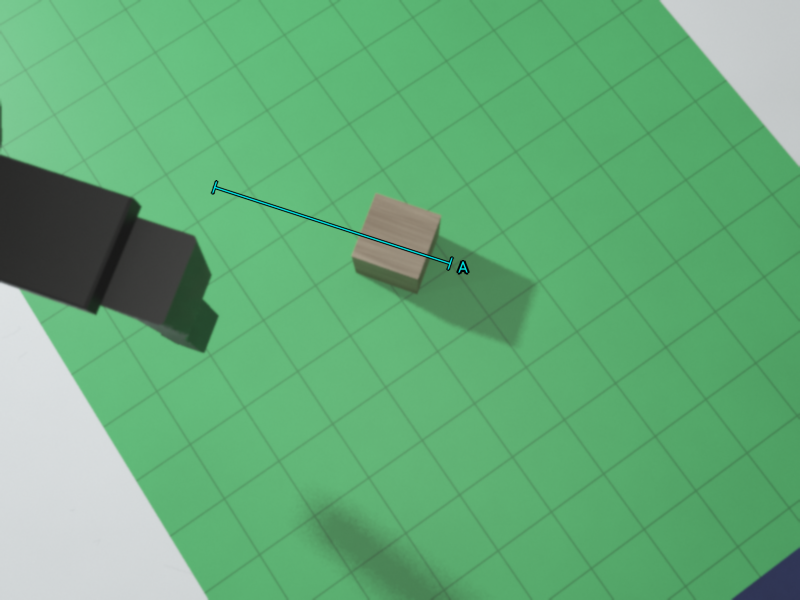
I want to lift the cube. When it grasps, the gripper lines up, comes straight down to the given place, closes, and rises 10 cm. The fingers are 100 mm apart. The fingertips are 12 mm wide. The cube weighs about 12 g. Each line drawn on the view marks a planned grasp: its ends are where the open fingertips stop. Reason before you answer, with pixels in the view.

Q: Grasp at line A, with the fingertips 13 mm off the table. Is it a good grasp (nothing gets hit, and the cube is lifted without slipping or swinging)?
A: Open fingertips: [214, 187] and [450, 263]
Way in: clear.
The fingers overlap it by 14 mm from their tips.
Width at the pads: 26 mm
Once gripped, the pads press on it head-on.
Weight: about 12 g
Center of mass: [397, 245], 1 mm horizontally from the middle of where it's gripped
The pads can hold that.
Answer: Yes.
